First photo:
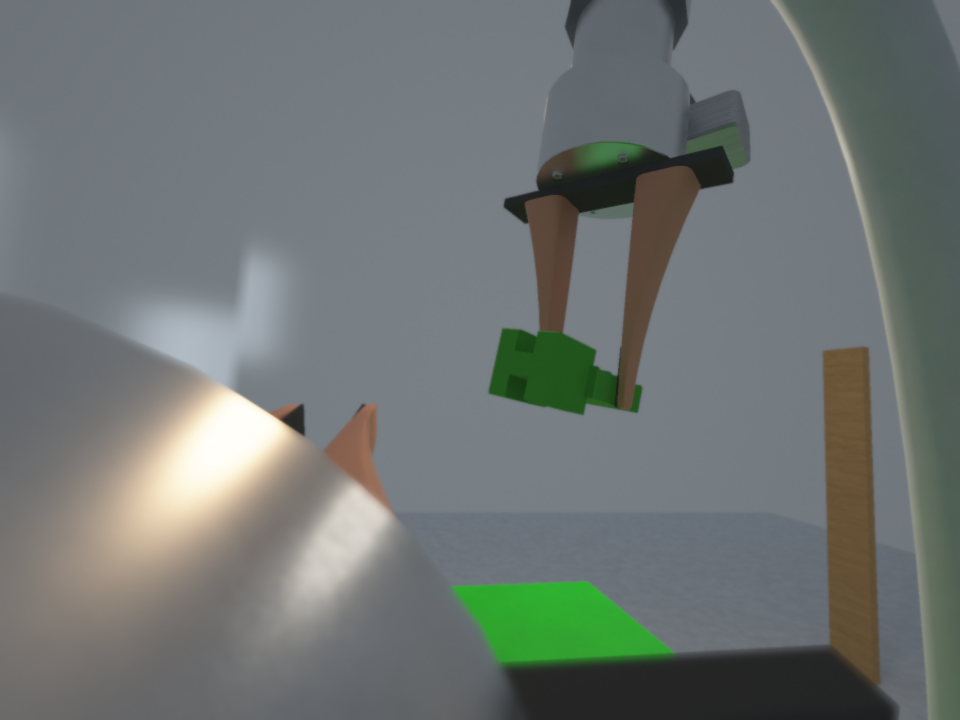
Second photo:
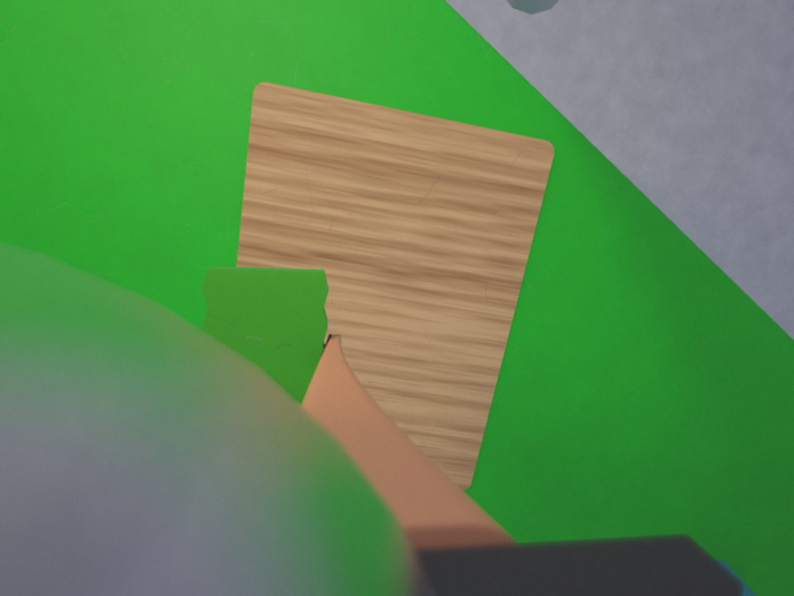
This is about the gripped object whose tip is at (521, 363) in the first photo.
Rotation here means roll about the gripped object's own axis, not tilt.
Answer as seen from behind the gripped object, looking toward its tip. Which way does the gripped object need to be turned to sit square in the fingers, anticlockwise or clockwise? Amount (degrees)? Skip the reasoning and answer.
6° clockwise

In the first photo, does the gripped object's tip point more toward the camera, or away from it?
toward
